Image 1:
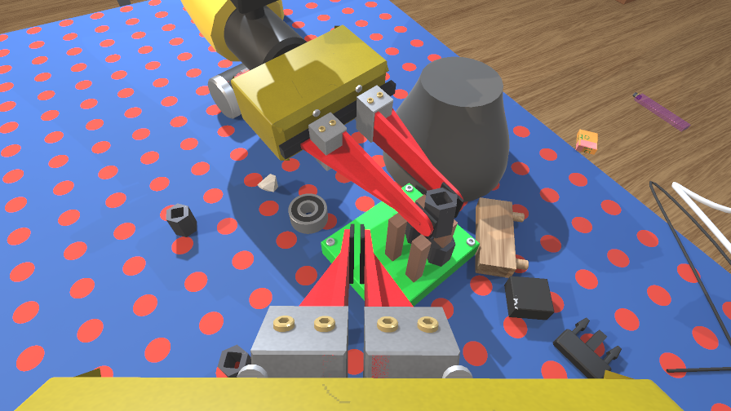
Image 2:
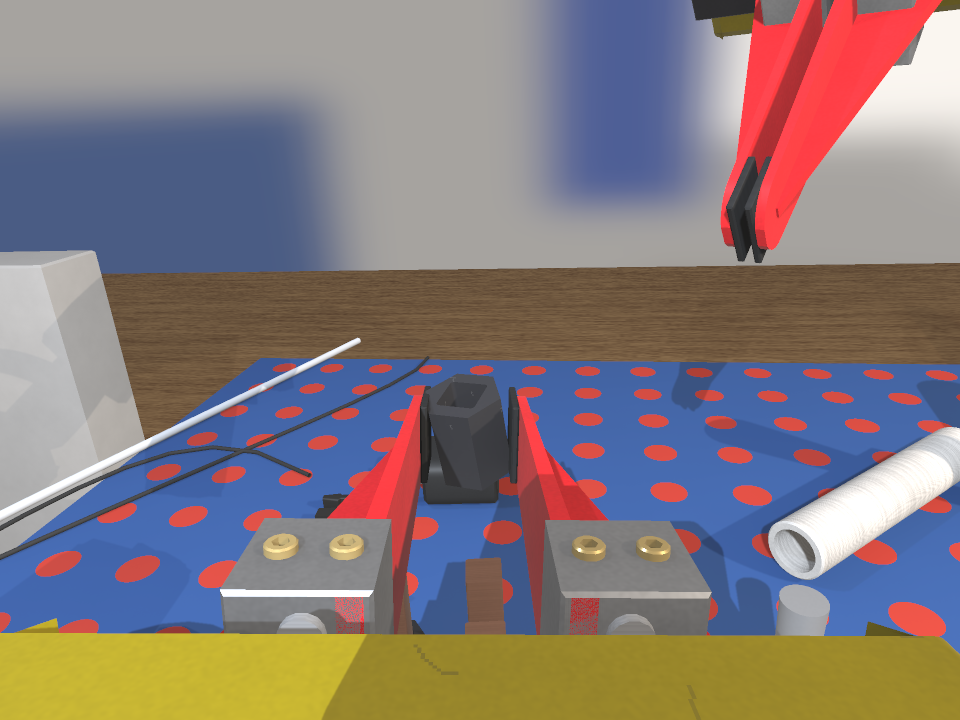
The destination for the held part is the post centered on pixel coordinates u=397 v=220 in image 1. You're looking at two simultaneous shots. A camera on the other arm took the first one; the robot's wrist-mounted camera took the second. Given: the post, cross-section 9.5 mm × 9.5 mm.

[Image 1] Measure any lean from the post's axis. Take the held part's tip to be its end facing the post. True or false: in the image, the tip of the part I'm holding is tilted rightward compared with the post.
True
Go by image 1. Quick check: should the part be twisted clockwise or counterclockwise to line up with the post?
counterclockwise
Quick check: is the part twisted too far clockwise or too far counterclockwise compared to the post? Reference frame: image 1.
clockwise
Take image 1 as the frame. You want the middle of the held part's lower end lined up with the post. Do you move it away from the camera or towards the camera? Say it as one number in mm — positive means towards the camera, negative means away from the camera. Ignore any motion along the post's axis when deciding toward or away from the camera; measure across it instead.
-17.8
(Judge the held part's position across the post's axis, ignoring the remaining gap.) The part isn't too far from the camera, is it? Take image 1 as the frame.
No, it isn't.
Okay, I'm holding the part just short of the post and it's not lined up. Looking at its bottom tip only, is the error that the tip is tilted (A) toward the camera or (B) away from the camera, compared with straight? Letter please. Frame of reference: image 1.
A
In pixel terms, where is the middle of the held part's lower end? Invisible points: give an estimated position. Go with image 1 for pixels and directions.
(437,227)
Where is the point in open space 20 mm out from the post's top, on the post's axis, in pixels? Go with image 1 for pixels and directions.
(400,202)
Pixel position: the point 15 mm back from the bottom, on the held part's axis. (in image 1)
(439,208)
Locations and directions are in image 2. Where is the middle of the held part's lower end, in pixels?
(476,465)
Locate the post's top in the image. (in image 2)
(485,636)
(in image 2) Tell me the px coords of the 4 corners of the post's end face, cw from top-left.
(464,622), (505,620), (507,651), (464,653)
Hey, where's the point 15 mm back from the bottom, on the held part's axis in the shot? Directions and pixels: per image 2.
(467,419)
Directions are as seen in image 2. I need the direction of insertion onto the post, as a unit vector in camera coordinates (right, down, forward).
[0.05, 0.93, 0.36]
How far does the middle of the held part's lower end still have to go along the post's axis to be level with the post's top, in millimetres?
26.8 mm
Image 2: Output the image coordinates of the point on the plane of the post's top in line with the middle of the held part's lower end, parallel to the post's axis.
(481,551)
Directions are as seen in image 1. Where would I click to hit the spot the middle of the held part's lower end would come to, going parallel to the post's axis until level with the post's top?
(430,249)
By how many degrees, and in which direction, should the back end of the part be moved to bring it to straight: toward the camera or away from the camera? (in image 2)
10°, away from the camera
